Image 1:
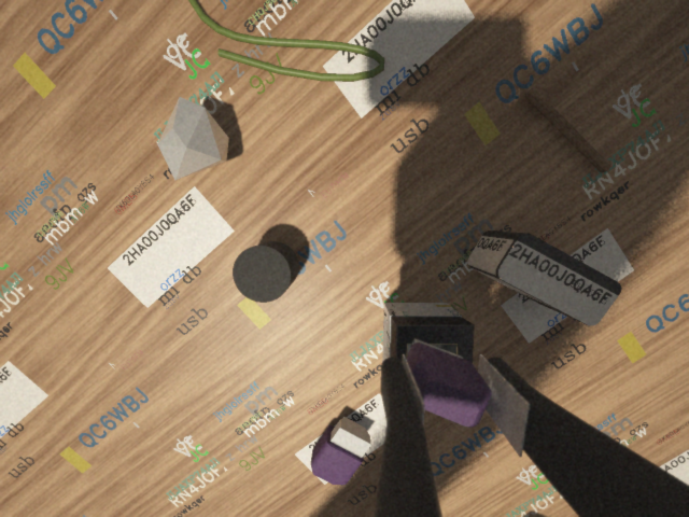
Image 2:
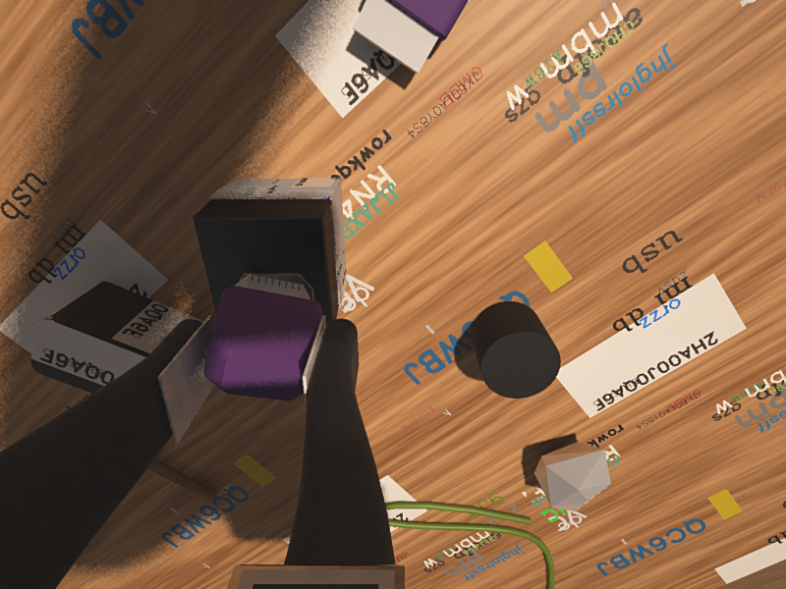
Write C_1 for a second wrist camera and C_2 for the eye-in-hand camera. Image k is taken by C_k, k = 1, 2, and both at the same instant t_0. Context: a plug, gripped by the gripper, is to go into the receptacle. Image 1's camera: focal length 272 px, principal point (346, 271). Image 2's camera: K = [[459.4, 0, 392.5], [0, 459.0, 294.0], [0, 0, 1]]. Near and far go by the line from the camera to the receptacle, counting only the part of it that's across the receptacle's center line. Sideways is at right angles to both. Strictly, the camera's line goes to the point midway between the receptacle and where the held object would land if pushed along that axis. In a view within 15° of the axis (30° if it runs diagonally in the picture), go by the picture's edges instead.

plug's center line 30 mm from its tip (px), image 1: (446, 393)
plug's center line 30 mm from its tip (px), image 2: (264, 362)
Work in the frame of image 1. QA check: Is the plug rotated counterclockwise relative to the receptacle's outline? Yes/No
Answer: No
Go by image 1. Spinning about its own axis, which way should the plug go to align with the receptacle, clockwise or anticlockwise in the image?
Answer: It should go anticlockwise.
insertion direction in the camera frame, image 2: [0.01, -0.51, 0.86]
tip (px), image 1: (433, 358)
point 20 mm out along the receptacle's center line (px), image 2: (256, 331)
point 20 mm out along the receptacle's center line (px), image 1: (448, 377)
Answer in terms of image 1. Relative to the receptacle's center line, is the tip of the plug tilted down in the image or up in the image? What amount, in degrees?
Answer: down, 1°
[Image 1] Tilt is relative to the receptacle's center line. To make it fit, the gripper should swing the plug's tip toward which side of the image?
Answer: Left
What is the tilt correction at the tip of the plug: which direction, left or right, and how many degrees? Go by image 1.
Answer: Left, 10°
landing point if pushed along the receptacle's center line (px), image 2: (274, 292)
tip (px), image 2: (272, 295)
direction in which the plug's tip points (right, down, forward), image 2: [-0.16, -0.52, 0.84]
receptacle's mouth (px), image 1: (431, 356)
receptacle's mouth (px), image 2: (274, 291)
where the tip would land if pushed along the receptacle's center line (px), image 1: (431, 356)
